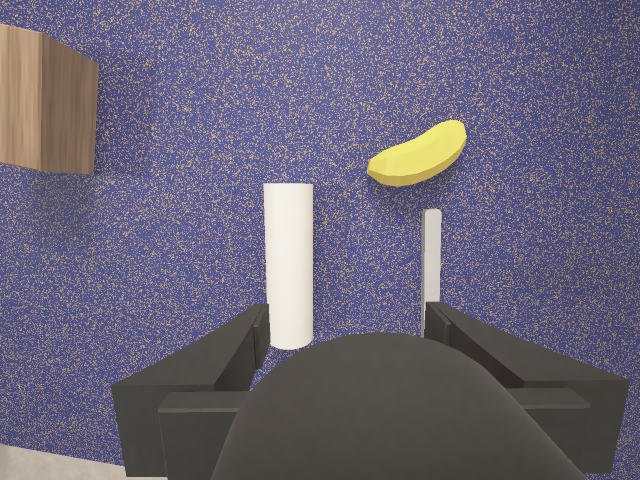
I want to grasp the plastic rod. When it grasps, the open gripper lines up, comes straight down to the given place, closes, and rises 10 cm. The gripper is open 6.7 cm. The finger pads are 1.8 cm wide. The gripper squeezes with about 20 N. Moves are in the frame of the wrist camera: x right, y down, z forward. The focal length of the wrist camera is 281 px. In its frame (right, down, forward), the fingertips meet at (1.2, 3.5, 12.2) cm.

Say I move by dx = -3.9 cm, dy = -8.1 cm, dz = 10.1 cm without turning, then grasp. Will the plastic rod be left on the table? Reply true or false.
true

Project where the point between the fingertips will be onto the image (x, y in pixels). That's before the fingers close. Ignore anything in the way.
(285, 182)

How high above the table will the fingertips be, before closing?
3.8 cm

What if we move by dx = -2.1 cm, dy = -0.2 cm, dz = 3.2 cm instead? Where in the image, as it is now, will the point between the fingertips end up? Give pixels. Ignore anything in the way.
(303, 300)

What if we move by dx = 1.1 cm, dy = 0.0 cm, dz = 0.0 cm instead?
(372, 321)

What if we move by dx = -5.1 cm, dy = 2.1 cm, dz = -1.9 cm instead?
(213, 394)

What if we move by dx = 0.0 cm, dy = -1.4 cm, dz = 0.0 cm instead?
(346, 289)
